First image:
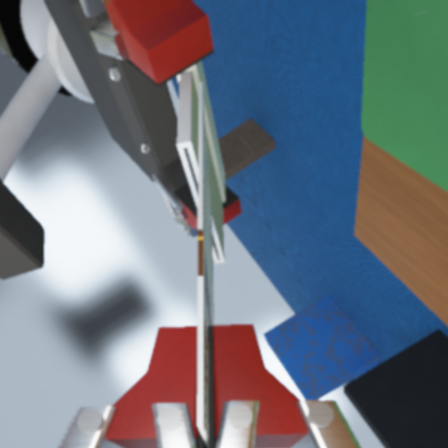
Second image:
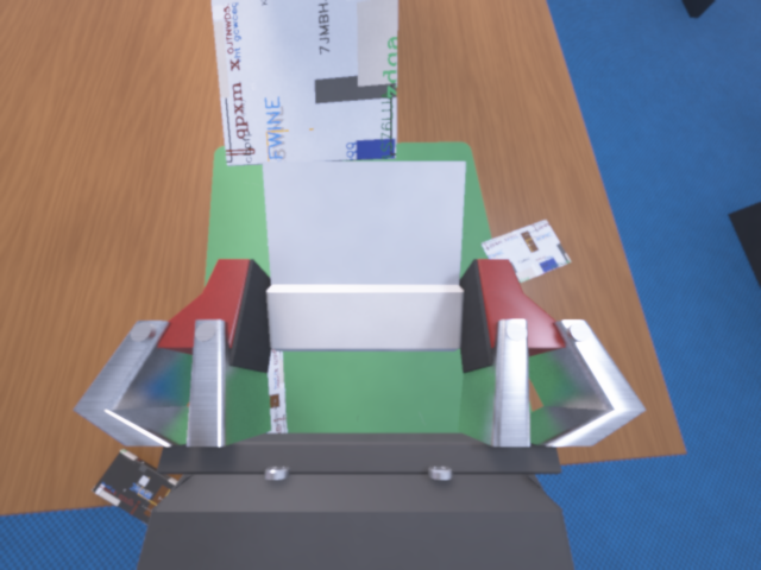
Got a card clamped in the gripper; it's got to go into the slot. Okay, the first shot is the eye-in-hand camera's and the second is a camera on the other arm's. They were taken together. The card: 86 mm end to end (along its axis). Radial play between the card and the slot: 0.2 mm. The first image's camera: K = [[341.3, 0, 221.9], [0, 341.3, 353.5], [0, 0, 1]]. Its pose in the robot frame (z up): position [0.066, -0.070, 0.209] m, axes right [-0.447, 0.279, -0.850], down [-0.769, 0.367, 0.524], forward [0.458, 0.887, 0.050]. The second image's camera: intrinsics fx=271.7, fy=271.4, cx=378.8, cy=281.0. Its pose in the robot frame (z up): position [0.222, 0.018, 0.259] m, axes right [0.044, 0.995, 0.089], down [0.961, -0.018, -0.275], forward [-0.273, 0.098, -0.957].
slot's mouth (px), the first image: (205,215)
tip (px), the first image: (207,175)
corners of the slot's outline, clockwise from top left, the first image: (183,150), (188,150), (220,259), (217,259)
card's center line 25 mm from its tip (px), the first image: (207,236)
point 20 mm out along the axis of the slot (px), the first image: (205,258)
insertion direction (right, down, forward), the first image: [-0.02, -0.92, 0.39]
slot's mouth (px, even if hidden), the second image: (364,163)
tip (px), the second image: (307,162)
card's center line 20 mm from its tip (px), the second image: (304,89)
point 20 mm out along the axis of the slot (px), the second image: (363,86)
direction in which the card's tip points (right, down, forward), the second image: [0.00, 0.98, 0.18]
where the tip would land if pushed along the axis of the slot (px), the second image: (307,167)
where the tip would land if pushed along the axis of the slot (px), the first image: (207,172)
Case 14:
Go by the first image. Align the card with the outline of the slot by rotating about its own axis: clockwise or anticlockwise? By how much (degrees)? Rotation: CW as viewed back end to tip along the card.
9° anticlockwise
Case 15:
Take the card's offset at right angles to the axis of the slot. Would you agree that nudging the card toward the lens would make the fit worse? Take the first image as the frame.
Yes
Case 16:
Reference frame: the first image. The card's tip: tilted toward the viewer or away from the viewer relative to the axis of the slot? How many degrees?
0°
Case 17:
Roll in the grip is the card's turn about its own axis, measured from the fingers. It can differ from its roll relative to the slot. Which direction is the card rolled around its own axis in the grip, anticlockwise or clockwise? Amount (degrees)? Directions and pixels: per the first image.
0°
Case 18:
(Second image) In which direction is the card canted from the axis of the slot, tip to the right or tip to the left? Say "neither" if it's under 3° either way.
neither
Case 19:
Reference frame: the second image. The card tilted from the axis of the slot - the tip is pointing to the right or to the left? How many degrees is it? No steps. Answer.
0°
